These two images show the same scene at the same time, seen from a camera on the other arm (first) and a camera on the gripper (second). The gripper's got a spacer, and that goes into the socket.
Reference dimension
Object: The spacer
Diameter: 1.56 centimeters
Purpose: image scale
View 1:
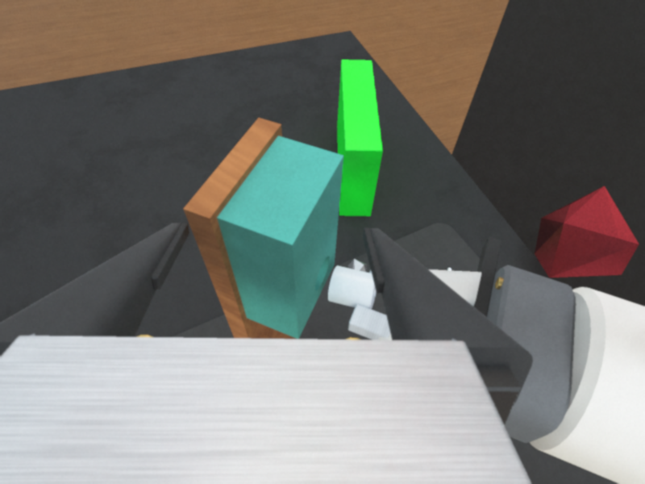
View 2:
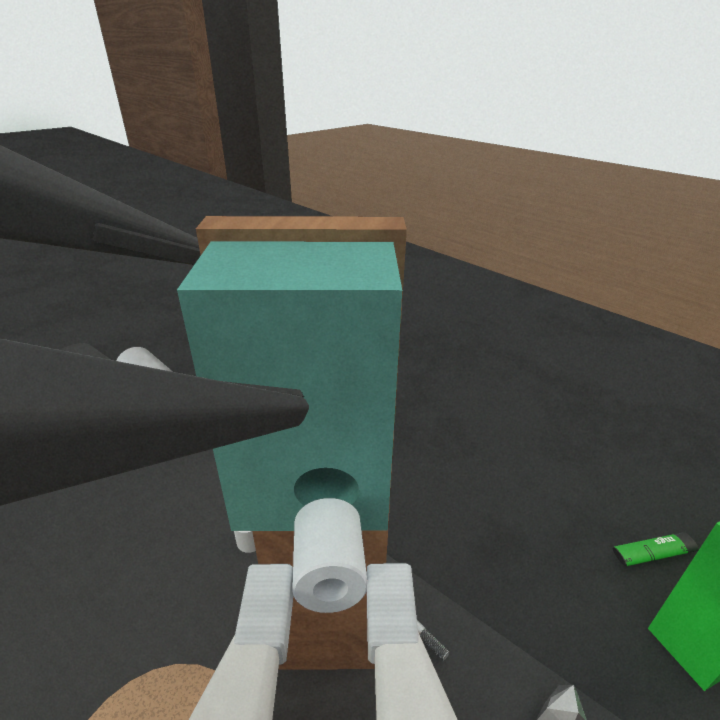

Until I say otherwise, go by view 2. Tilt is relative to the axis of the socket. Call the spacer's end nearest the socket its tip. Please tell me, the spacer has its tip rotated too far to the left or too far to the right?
Too far to the left.
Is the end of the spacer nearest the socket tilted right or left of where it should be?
left
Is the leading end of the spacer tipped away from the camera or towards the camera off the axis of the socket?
away
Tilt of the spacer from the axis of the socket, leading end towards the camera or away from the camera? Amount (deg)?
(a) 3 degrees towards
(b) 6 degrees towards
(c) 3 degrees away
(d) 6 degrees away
d
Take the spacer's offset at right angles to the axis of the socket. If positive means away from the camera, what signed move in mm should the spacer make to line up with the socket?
-5.1 mm
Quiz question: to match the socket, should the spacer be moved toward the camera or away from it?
Toward it
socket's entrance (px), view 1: [322, 273]
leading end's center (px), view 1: [333, 283]
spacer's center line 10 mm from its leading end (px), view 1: [356, 288]
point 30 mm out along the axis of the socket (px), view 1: [390, 298]
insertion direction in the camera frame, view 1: [-0.92, -0.33, 0.21]
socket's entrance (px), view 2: [326, 490]
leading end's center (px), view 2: [327, 522]
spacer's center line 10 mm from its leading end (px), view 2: [329, 557]
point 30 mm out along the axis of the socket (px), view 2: [319, 614]
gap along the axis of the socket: 5.2 mm
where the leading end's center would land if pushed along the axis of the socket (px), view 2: [328, 504]
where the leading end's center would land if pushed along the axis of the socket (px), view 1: [322, 279]
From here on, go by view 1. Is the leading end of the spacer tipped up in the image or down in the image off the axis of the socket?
down
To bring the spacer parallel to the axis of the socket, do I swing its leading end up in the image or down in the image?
up
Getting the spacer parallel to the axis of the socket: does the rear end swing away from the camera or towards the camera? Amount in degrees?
2 degrees away
